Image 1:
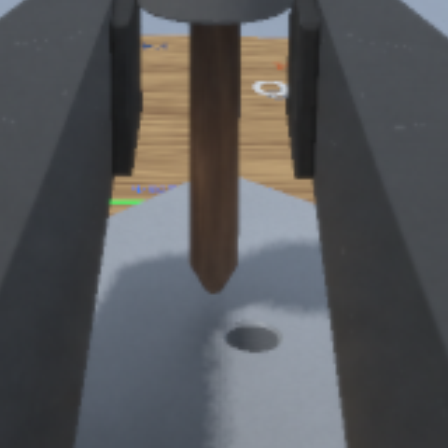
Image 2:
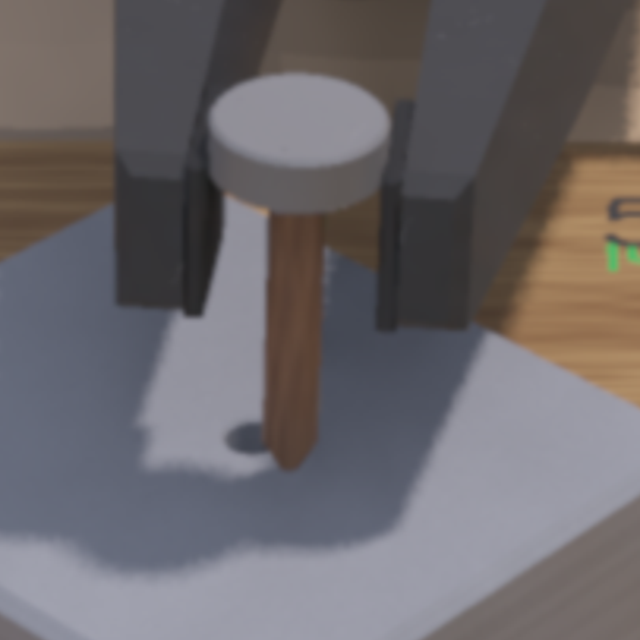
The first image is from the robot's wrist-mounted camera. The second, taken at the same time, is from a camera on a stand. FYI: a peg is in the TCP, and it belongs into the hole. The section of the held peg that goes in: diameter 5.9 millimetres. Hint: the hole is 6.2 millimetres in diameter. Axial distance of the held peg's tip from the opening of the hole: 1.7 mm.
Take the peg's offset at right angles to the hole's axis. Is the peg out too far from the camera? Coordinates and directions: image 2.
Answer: No

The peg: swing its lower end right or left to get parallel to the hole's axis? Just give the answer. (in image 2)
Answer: right

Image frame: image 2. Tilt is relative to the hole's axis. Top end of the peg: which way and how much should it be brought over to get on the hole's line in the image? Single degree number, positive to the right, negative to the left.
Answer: -2.5°
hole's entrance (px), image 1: [252, 336]
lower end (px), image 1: [213, 289]
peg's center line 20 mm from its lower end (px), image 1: [214, 136]
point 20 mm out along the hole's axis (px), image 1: [262, 176]
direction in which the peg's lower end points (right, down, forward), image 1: [-0.01, 0.96, 0.29]
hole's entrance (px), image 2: [253, 435]
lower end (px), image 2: [289, 465]
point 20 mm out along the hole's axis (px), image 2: [249, 278]
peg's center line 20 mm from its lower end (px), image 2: [293, 305]
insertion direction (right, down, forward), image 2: [-0.04, 0.85, 0.53]
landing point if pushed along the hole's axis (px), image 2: [289, 479]
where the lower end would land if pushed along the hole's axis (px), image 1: [213, 301]
